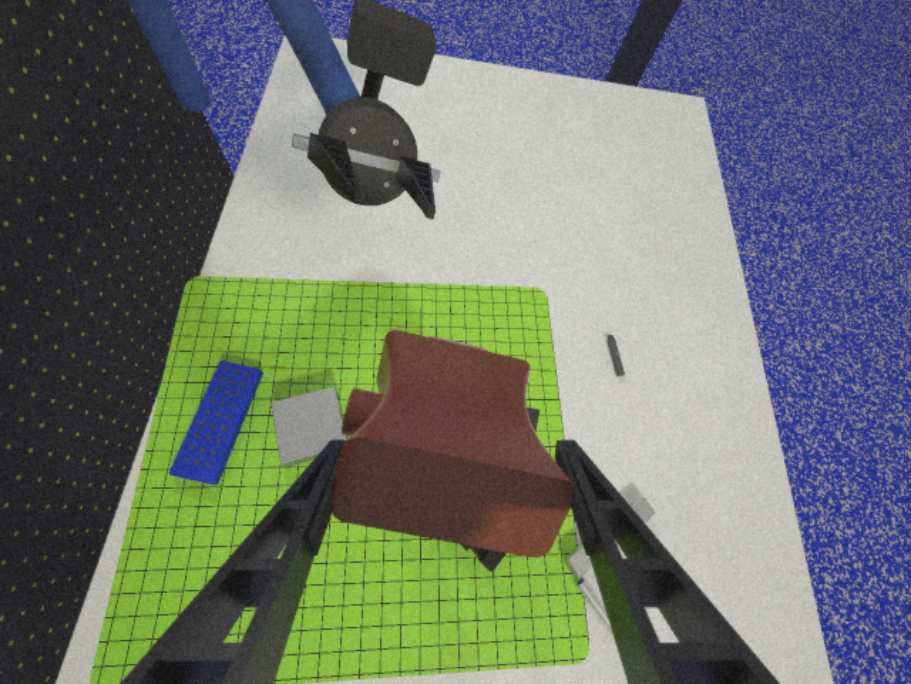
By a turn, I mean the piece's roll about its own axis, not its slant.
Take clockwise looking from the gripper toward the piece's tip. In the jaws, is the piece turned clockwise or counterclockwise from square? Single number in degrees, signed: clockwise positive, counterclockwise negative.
+15
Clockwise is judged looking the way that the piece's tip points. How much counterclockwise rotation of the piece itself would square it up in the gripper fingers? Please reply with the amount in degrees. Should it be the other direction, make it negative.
+15
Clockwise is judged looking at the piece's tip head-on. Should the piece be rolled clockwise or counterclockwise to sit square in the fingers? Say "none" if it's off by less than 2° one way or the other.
clockwise
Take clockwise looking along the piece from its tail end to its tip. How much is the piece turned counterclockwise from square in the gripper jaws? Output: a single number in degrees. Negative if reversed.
-15
